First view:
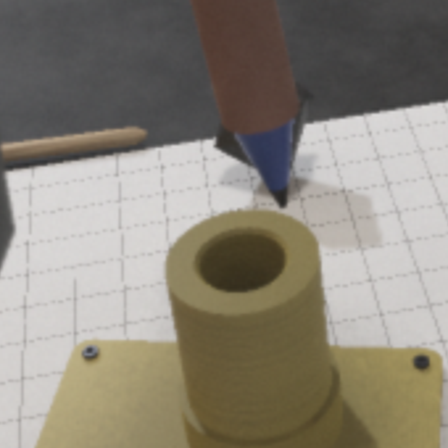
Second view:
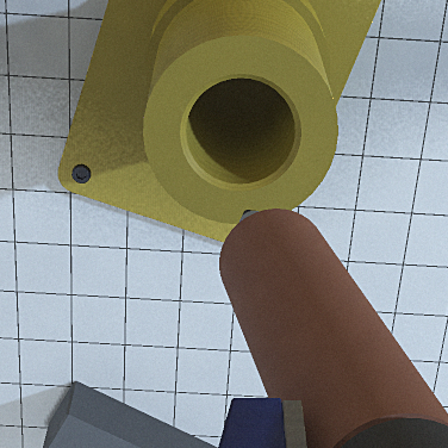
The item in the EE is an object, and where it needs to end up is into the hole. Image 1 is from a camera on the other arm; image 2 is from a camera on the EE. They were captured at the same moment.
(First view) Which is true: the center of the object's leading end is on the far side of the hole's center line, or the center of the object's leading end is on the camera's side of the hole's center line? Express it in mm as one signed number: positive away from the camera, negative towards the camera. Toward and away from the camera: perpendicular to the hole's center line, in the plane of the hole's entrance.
+2
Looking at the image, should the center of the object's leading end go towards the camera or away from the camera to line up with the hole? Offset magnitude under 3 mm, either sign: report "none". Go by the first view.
none
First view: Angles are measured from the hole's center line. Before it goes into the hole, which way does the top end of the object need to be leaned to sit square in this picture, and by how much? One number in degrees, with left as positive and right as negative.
-6°
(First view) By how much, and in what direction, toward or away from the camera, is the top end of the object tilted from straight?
8° away from the camera
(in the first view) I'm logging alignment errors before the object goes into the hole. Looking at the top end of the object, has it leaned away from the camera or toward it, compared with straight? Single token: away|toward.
away
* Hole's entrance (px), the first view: (242, 259)
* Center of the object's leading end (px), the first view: (283, 206)
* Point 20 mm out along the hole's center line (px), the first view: (232, 189)
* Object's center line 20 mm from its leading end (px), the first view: (264, 129)
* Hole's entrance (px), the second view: (240, 134)
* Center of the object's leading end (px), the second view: (247, 214)
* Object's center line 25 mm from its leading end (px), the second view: (274, 263)
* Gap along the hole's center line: 11 mm
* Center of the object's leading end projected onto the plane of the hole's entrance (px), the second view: (246, 190)
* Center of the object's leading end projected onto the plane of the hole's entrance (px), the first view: (287, 245)
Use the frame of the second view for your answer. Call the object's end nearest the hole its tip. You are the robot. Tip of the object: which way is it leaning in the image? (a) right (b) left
b
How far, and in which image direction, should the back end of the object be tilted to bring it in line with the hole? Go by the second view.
9° to the left
